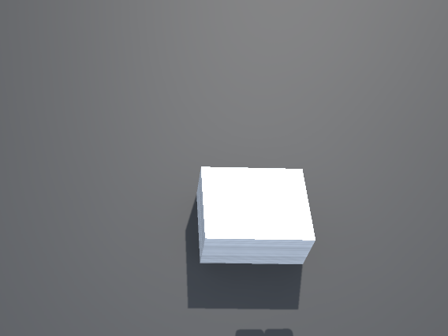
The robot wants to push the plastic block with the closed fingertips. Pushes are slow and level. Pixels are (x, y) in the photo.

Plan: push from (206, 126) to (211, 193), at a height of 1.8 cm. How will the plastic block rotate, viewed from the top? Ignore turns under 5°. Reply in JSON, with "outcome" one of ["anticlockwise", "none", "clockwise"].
{"outcome": "anticlockwise"}
